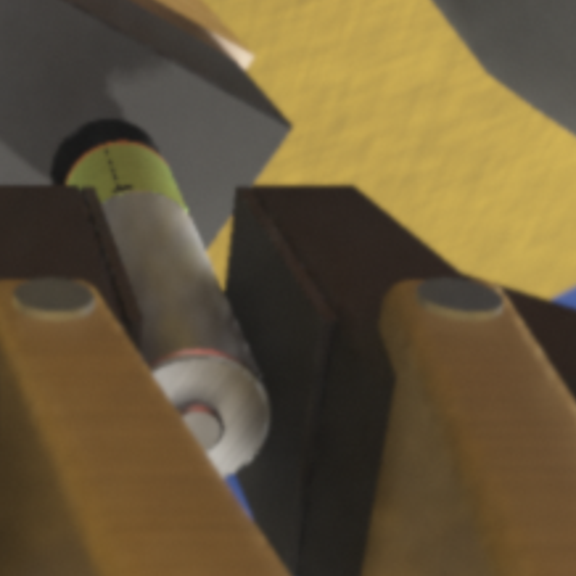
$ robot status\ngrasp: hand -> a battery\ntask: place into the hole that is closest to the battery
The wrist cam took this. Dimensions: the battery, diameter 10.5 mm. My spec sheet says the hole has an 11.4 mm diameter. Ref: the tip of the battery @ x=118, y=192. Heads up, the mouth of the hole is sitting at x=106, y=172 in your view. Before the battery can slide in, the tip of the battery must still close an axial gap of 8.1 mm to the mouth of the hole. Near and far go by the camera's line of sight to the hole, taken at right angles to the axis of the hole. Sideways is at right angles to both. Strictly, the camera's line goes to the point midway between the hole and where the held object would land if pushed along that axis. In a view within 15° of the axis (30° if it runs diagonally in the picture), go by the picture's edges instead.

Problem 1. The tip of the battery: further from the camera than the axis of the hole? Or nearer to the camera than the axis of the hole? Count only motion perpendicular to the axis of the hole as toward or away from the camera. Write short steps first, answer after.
Tip at x=118, y=192, hole at x=106, y=172
Gap along the axis ≈ 8.1 mm
Pushed straight in, it lands at x=107, y=164
Its miss has a component of 6.6 px nearer to the camera
Scale that way ≈ 9.08 px/mm
Offset = 6.6 / 9.08 = 0.7 mm
Answer: Nearer
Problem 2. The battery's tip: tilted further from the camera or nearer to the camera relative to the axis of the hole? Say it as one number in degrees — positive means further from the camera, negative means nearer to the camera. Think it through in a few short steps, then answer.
If it were straight, the battery would be seen about 22° from end-on
It's seen about 21° from end-on
Its tail end leans 22 - 21 = 1° nearer to the camera, so its tip points further from the camera
Answer: 1
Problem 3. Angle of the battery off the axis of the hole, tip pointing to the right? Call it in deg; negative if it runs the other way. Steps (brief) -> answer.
Tip at x=118, y=192
30 mm back along its center line: x=163, y=329
If it were straight, that would be at x=176, y=330
The difference has a component of 11.5 px to the left
At about 13.31 px/mm, that's 11.5 / 13.31 = 0.9 mm
Its tail end leans asin(0.9 / 30) = 2° that way, so its tip points to the right
Answer: 2
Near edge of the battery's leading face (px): x=100, y=146
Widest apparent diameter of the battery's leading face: 105 px
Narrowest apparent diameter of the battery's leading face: 96 px
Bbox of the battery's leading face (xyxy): [66, 142, 171, 239]
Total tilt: 2 deg
